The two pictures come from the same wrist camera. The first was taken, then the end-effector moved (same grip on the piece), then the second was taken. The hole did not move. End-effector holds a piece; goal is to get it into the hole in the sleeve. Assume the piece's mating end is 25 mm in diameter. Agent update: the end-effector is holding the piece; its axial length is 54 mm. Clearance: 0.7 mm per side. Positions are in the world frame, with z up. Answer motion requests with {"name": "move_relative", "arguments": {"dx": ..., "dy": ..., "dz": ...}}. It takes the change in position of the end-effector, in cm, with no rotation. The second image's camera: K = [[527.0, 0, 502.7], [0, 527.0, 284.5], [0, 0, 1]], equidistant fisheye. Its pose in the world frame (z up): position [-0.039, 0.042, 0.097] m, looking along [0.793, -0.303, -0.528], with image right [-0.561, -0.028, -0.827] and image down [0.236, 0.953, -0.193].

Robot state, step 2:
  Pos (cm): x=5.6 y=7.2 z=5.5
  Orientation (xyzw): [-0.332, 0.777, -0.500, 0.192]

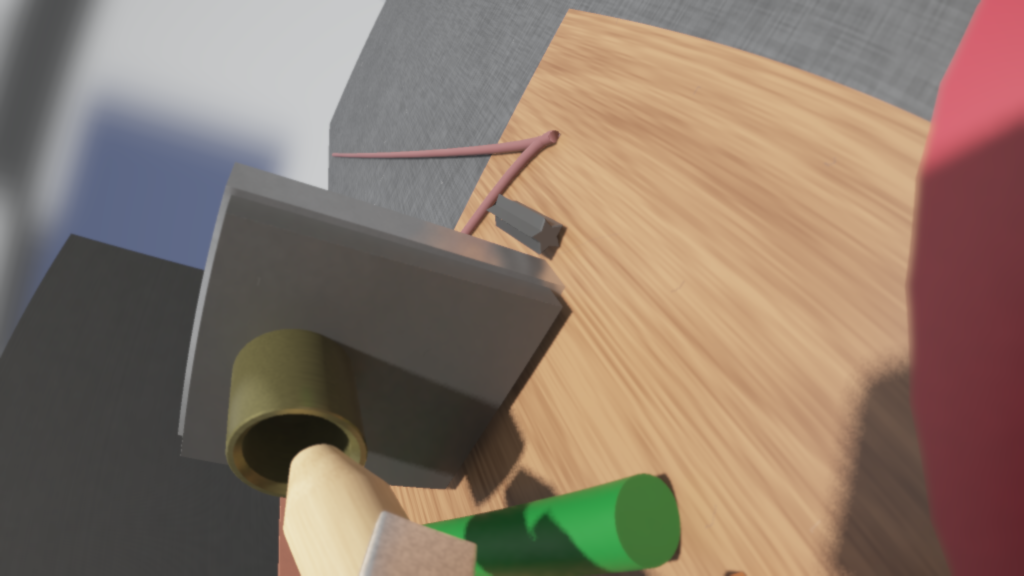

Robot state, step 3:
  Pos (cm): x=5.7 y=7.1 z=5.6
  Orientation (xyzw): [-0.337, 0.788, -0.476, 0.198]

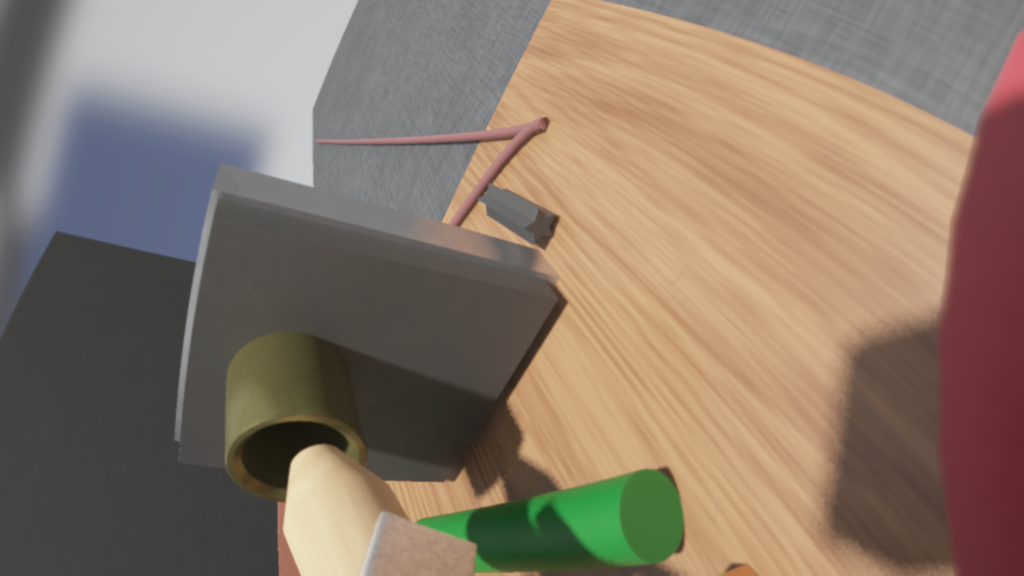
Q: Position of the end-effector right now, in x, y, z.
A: x=5.7 y=7.1 z=5.6
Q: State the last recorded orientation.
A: [-0.337, 0.788, -0.476, 0.198]
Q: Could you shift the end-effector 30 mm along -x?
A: {"name": "move_relative", "arguments": {"dx": -3.0, "dy": 0.0, "dz": 0.0}}
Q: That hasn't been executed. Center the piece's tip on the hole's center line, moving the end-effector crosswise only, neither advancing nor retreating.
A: {"name": "move_relative", "arguments": {"dx": 0.3, "dy": 0.3, "dz": 0.3}}
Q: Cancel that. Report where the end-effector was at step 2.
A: x=5.6 y=7.2 z=5.5
